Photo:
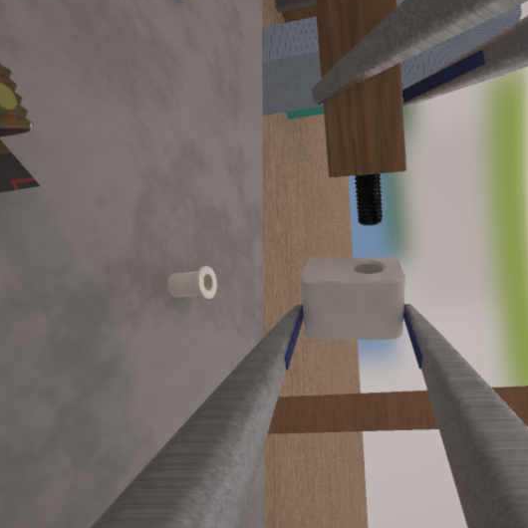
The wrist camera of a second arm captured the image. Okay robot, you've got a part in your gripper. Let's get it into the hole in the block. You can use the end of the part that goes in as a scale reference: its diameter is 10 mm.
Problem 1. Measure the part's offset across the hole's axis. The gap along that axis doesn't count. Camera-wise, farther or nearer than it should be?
Farther
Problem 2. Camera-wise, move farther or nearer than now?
Nearer
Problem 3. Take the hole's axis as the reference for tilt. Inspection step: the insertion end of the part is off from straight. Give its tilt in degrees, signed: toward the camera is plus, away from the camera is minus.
-6°
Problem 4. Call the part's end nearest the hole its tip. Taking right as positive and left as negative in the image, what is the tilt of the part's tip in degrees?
4°
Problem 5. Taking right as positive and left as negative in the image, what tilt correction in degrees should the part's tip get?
-4°
